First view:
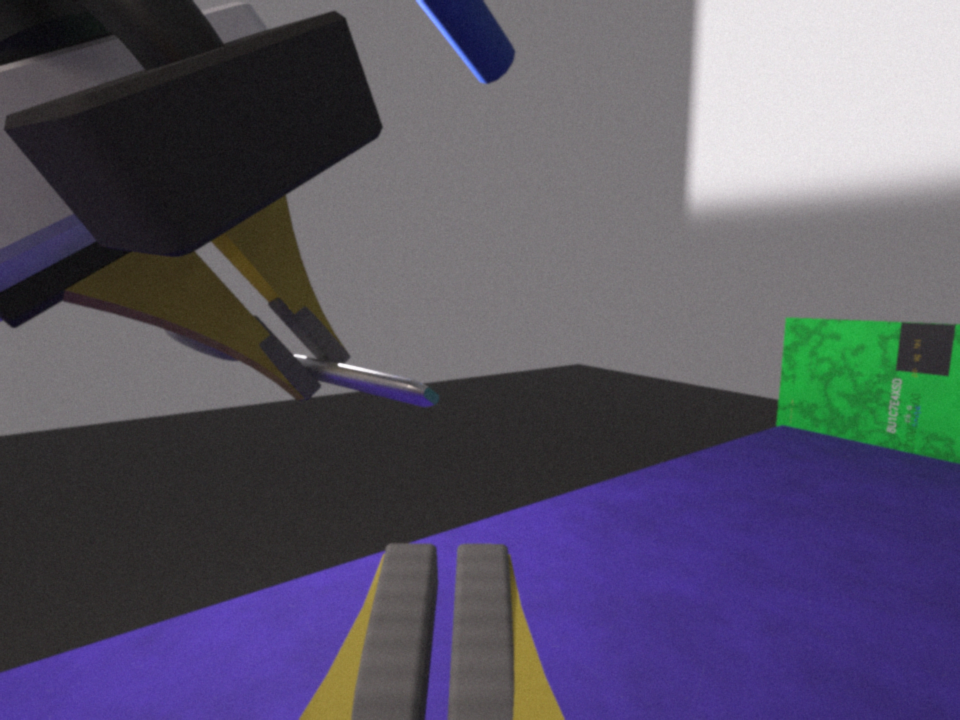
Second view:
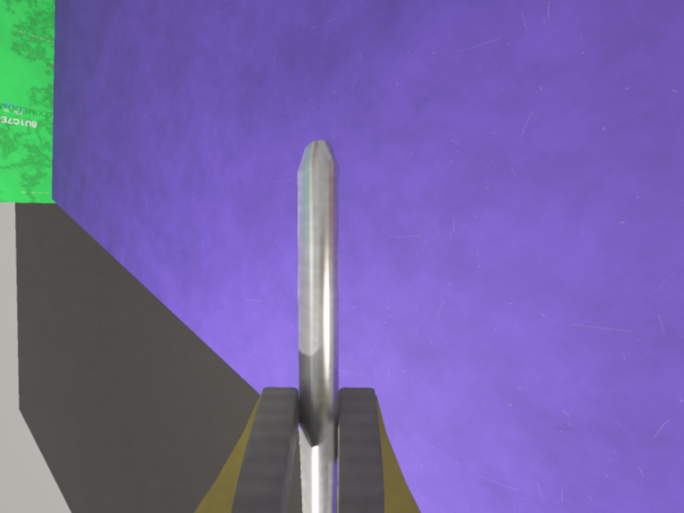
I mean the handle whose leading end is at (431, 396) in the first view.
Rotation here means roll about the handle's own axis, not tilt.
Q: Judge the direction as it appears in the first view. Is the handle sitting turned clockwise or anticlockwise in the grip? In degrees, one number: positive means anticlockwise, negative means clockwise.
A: 21.6
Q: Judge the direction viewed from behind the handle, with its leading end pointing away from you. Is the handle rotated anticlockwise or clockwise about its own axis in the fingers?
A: Clockwise
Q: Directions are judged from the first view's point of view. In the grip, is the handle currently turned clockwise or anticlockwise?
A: Anticlockwise
